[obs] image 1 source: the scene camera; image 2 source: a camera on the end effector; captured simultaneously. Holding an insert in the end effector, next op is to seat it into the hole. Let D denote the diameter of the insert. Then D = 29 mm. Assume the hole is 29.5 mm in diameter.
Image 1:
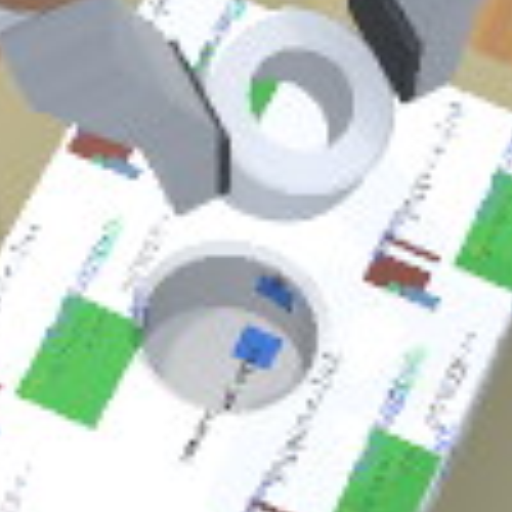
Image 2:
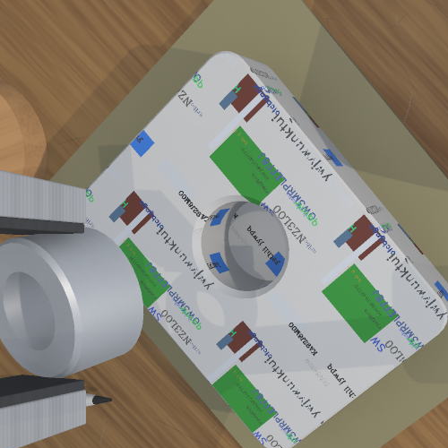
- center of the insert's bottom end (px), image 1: (276, 130)
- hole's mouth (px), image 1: (230, 326)
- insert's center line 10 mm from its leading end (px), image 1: (294, 108)
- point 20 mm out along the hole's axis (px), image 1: (241, 266)
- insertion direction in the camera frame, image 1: [-0.08, 0.55, 0.83]
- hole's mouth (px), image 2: (239, 247)
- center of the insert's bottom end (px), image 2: (96, 293)
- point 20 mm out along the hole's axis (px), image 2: (205, 257)
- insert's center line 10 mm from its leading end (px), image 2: (49, 305)
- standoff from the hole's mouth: 61.9 mm
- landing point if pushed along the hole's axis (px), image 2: (237, 251)
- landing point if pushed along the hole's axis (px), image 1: (239, 328)
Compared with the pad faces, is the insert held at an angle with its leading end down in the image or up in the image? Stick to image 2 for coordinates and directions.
up
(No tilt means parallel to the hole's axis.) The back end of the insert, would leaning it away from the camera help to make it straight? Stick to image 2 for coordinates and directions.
No
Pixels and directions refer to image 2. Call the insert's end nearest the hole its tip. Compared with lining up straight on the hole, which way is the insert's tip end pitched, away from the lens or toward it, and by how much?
Toward the lens, 16°
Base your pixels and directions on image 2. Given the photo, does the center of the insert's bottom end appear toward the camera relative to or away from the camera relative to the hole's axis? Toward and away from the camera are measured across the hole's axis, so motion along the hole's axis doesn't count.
away
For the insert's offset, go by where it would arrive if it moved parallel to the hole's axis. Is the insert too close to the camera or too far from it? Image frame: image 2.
Too far
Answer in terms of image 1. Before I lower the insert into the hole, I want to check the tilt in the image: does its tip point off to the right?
No
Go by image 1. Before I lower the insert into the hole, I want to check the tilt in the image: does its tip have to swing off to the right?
Yes
